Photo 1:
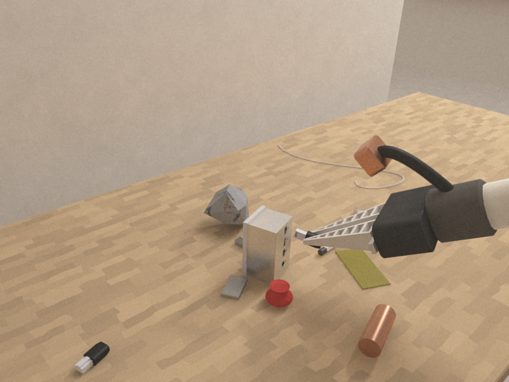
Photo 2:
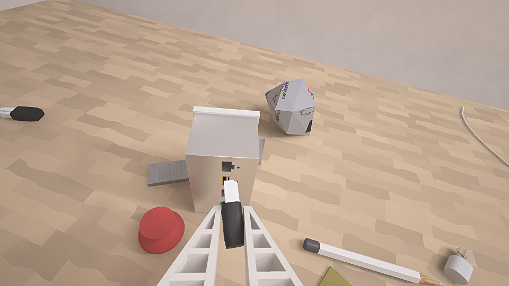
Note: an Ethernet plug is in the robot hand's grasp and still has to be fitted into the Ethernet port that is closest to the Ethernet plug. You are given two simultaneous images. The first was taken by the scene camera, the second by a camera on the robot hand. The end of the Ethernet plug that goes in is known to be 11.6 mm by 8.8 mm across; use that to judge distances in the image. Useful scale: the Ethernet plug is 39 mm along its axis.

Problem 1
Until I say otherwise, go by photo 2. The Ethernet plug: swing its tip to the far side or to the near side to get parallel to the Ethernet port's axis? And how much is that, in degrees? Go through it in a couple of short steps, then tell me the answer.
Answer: If it were straight, the Ethernet plug would be seen about 58° from end-on
It's seen about 70° from end-on
Its tail end leans 70 - 58 = 12° to the far side, so its tip points to the near side
Final answer: 12° to the far side

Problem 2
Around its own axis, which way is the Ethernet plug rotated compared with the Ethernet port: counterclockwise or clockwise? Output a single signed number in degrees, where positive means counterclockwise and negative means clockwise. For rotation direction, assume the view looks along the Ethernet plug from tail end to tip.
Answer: +1

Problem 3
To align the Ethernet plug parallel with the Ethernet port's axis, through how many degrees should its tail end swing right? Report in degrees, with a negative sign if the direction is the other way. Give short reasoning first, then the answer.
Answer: Tip at [228, 183]
30 mm back along its center line: [233, 230]
If it were straight, that would be at [225, 227]
The difference has a component of 8.3 px right
At about 1.69 px/mm, that's 8.3 / 1.69 = 4.9 mm
Its tail end leans asin(4.9 / 30) = 9° that way, so its tip points left
Final answer: -9

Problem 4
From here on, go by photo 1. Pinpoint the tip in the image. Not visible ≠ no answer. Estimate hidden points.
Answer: [295, 232]

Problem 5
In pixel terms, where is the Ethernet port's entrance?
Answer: [285, 230]

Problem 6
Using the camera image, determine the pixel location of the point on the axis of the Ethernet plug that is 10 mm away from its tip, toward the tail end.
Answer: [302, 235]

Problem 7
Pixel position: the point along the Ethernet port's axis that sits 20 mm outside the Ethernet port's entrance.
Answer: [298, 234]

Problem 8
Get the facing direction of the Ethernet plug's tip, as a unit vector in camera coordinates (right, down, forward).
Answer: [-0.92, -0.36, 0.18]

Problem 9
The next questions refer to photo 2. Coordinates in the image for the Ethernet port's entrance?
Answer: [226, 166]

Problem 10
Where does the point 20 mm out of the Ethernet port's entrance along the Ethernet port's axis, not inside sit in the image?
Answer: [224, 191]

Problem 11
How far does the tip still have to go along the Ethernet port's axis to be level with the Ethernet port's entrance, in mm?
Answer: 13.8 mm

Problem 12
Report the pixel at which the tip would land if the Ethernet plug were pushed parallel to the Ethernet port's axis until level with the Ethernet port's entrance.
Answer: [229, 166]

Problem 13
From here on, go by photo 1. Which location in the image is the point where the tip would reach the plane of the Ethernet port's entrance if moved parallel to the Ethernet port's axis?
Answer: [286, 229]

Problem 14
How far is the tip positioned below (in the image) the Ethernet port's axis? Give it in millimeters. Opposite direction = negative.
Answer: -1.4
